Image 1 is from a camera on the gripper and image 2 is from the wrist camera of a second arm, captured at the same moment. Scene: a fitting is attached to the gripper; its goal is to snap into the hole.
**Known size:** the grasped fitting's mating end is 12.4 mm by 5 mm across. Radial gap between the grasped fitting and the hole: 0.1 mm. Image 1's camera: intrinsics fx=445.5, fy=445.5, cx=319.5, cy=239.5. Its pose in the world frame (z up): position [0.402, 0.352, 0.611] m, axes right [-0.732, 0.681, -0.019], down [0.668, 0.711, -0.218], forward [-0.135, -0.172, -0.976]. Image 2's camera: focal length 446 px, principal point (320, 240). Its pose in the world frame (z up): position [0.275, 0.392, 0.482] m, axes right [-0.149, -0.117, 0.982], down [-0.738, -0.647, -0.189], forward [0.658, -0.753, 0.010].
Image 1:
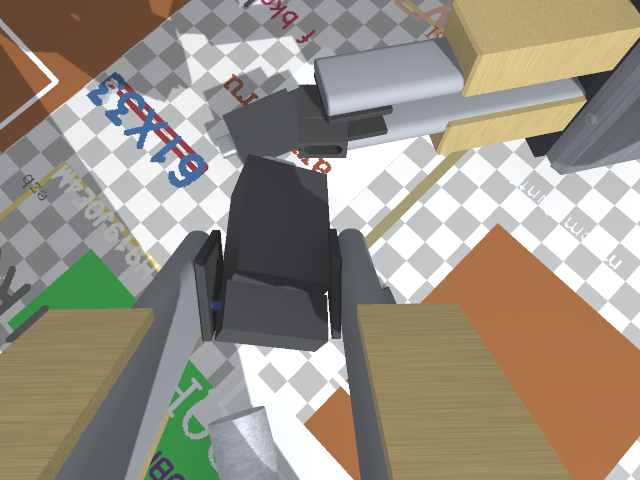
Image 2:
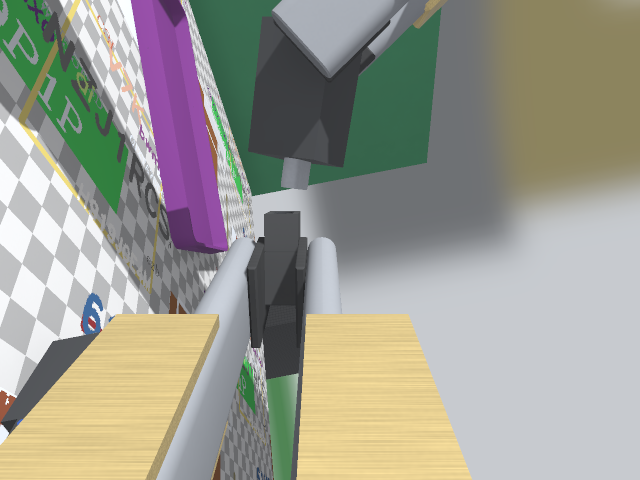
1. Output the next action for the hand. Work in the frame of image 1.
Swing the fitting's tail end 8 degrees away from the camera, pivoting on its tip. Roll it 22 degrees counterclockwise, as seen from its tail end. Move the fitting 14.3 mm right and 1.7 mm away from the camera. Then slide it straight in.

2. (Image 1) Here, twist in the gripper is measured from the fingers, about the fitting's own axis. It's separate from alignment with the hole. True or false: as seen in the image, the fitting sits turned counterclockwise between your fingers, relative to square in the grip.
False

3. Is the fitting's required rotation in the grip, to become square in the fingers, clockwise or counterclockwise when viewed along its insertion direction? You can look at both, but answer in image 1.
Counterclockwise

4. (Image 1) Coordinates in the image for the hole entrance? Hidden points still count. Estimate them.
(322, 150)

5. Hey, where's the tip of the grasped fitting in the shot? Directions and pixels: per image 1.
(278, 163)

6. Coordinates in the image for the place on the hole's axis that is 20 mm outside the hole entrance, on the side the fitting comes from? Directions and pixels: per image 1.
(323, 204)

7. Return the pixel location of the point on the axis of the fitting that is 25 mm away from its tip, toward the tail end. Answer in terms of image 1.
(276, 230)

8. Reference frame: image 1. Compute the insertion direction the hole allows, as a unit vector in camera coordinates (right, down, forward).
[-0.01, -0.92, 0.40]

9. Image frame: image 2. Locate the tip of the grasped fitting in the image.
(294, 188)

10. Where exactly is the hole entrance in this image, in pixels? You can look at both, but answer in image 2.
(283, 212)

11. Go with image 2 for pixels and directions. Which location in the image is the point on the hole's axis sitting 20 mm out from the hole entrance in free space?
(282, 138)

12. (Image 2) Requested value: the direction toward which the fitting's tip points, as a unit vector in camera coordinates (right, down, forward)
[-0.14, 0.98, 0.12]

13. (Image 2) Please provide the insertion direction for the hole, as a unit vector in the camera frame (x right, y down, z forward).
[0.00, 0.99, 0.12]

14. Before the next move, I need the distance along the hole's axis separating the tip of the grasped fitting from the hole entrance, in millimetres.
6.5

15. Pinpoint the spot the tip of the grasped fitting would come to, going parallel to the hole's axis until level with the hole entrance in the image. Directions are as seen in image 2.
(294, 209)

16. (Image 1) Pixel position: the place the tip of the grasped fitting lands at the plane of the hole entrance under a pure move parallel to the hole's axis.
(278, 146)

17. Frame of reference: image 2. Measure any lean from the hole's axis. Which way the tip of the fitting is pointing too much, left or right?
It points too much to the left.

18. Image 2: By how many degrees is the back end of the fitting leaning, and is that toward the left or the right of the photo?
8°, toward the right.
